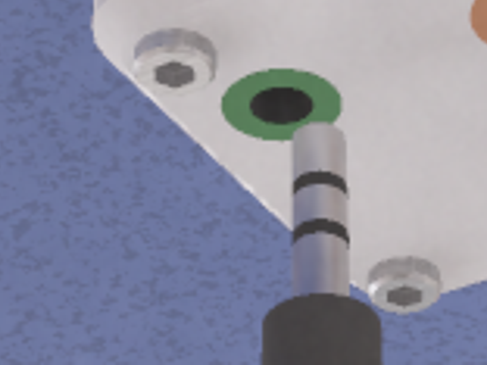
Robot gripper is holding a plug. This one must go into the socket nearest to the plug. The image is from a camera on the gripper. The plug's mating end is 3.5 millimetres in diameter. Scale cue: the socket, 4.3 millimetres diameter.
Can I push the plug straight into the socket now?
No. Swing the plug's back end 3° to the far side, pivoting on its tip. Shift the plug 2.4 mm left and 1.5 mm to the far side. Then slide it straight in.
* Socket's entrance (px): [281, 105]
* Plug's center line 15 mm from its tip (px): [321, 342]
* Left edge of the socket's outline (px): [249, 105]
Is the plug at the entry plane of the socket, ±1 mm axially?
No
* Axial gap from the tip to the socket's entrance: 3.3 mm
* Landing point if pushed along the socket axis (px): [317, 91]
